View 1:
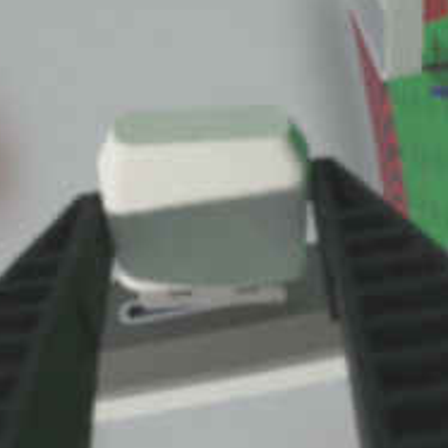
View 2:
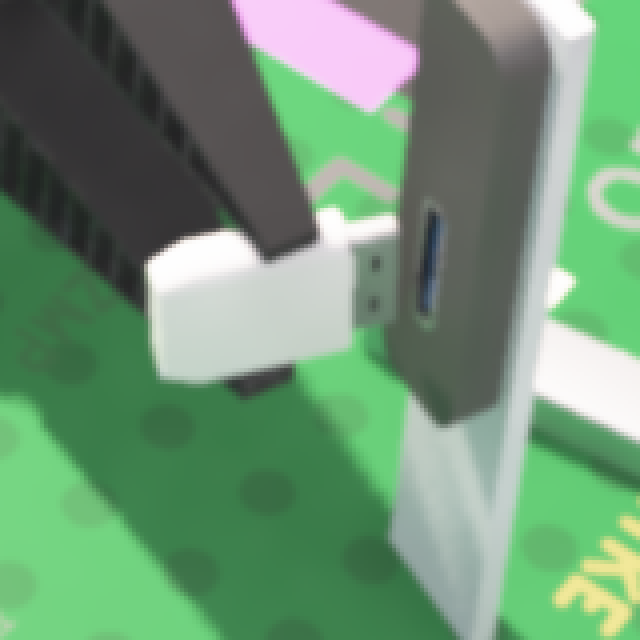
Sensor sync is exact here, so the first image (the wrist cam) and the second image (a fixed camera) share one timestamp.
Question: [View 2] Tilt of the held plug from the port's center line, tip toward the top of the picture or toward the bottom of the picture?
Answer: Down
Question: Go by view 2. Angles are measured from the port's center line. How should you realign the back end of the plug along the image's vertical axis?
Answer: Tilt it down
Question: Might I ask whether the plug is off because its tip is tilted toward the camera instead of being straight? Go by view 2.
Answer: Yes
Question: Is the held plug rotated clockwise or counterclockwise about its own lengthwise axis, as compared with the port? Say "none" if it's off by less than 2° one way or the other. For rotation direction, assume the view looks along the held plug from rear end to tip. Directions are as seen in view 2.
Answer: Clockwise
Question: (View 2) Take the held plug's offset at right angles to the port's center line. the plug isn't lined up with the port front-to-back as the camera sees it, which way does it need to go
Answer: forward, toward the camera
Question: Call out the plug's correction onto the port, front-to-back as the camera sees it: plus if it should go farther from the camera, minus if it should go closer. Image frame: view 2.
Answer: -6 mm
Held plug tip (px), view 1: (215, 296)
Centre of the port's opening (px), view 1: (196, 300)
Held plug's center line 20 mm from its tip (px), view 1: (208, 220)
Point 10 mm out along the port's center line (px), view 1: (185, 256)
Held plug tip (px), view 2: (394, 268)
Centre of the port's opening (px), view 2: (428, 265)
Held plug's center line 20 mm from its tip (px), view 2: (276, 295)
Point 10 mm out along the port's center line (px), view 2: (376, 286)
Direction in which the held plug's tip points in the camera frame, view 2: [0.97, -0.19, 0.11]
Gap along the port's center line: 3 mm
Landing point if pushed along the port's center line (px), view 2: (412, 261)
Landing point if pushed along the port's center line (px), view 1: (218, 310)
